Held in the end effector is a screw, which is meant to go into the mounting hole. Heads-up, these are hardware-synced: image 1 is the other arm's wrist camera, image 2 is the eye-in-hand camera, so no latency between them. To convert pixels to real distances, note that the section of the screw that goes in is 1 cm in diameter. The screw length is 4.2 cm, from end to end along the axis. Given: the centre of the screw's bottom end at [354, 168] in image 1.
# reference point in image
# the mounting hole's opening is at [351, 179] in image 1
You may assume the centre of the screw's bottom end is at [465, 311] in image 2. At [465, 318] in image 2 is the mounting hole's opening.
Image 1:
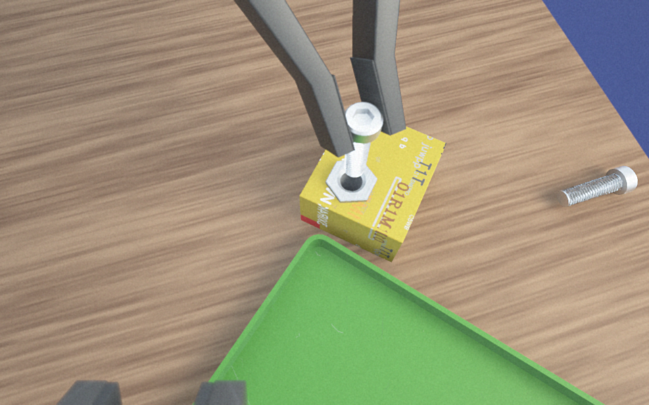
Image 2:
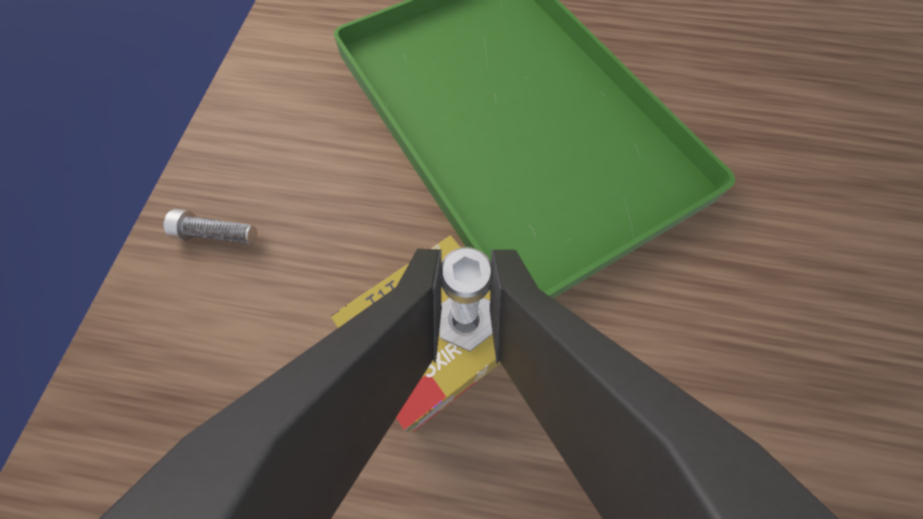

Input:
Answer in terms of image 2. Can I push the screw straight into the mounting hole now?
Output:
Yes. It's lined up and straight, so push it straight in.
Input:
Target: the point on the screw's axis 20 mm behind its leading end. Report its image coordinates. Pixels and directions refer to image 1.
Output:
[358, 146]
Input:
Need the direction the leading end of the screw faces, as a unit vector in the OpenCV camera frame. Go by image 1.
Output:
[-0.03, 0.41, 0.91]
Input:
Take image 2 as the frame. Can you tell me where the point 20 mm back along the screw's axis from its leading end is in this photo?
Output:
[465, 294]
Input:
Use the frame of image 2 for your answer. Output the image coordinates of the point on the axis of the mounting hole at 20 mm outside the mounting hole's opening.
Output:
[466, 303]
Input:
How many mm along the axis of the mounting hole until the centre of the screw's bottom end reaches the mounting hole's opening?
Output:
10.9 mm
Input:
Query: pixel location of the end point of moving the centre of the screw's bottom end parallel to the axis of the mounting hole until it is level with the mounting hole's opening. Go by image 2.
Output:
[464, 319]
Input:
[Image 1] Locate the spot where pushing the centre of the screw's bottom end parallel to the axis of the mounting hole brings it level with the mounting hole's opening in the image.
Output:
[352, 178]
